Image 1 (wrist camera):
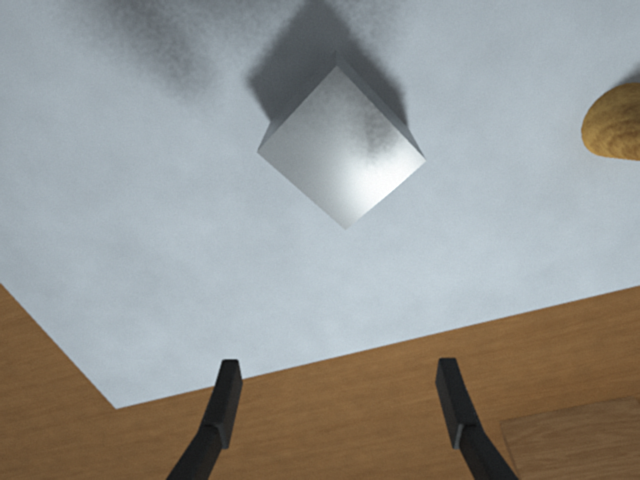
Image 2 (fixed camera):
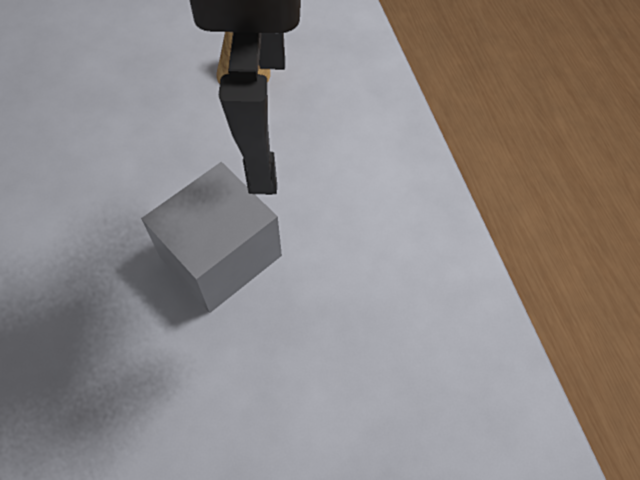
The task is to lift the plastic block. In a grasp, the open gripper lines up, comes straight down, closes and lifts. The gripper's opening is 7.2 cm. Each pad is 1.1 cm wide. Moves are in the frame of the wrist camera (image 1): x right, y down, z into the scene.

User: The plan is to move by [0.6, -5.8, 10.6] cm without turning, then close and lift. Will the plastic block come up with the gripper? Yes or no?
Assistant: No

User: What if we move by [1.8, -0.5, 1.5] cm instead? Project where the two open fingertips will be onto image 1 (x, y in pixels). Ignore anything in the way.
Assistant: [291, 349] and [470, 347]

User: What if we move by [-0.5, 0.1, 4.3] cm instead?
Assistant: [247, 344] and [399, 343]

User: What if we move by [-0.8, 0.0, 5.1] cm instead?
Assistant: [243, 339] and [390, 337]

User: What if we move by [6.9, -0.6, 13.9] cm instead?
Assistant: [376, 301] and [479, 299]
